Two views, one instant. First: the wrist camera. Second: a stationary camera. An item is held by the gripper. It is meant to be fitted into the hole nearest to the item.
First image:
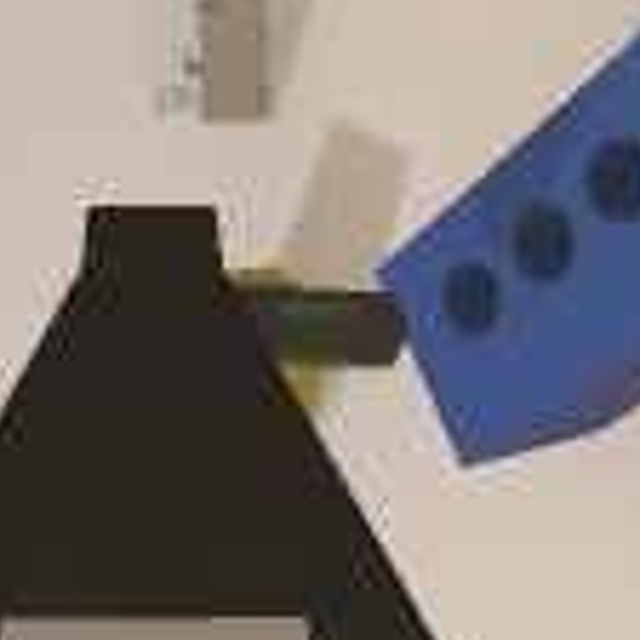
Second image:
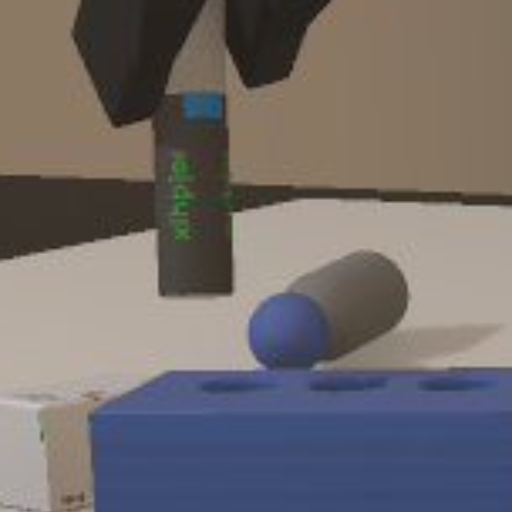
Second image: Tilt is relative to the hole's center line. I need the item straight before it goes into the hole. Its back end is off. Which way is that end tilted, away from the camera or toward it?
Away from the camera.
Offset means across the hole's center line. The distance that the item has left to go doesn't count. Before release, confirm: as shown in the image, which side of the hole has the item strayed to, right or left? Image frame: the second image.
Left
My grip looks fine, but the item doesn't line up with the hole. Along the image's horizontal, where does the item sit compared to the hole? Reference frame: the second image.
To the left of it.
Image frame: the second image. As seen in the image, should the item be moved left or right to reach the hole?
Right
